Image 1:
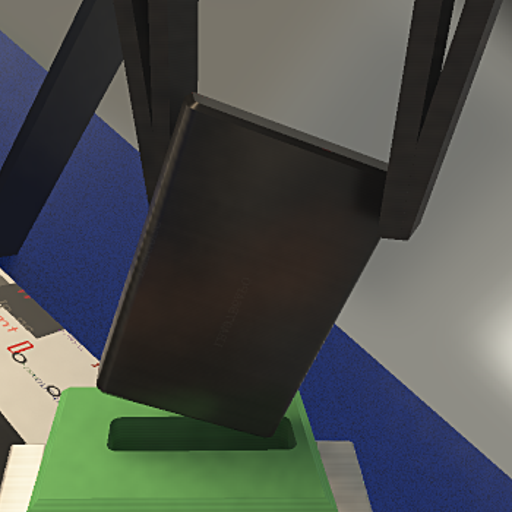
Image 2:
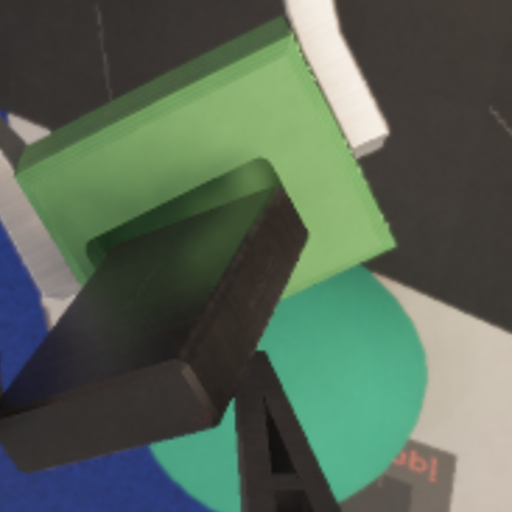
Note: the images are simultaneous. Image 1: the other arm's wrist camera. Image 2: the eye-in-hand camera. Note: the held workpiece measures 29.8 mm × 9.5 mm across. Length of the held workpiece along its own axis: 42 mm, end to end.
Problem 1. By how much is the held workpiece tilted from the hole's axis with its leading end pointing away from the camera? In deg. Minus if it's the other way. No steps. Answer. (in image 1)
+1
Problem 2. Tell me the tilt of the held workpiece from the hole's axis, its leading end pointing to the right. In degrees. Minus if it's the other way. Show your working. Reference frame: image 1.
Leading end at (184, 402)
30 mm back along its center line: (259, 228)
If it were straight, that would be at (183, 215)
The difference has a component of 75.8 px to the right
At about 7.35 px/mm, that's 75.8 / 7.35 = 10.3 mm
Its rear end leans asin(10.3 / 30) = 20° that way, so its leading end points to the left
=> -20
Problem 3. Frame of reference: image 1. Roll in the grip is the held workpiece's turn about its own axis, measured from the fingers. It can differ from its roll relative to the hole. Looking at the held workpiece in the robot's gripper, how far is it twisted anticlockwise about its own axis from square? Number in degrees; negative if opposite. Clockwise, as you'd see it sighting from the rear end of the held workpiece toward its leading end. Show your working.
Across its leading end, its midline runs from (101, 378) to (264, 424)
Square in the fingers, that would run from (115, 359) to (259, 448)
So it's rolled about 31° anticlockwise
=> +31
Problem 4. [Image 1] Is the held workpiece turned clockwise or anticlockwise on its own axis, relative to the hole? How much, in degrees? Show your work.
Across its leading end, its midline runs from (101, 378) to (264, 424)
Matched to the hole, that would run from (101, 377) to (264, 425)
So it's rolled about 2° anticlockwise
=> Anticlockwise, 2°
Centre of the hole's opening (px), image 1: (200, 432)
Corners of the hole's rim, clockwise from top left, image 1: (111, 417), (288, 415), (298, 449), (105, 451)
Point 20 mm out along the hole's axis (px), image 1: (201, 320)
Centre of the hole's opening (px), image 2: (187, 228)
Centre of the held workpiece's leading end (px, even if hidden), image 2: (208, 241)
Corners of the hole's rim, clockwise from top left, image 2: (79, 244), (266, 152), (297, 212), (113, 299)
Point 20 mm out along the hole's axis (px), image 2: (188, 286)
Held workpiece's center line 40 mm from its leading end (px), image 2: (102, 412)
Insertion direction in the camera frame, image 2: [0.00, -0.41, 0.91]
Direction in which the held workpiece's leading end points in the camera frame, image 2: [0.32, -0.51, 0.80]
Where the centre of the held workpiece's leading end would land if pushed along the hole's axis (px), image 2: (207, 228)
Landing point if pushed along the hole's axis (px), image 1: (184, 428)
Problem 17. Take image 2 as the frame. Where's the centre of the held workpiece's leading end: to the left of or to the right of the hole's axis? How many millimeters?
Right, 2.9 mm
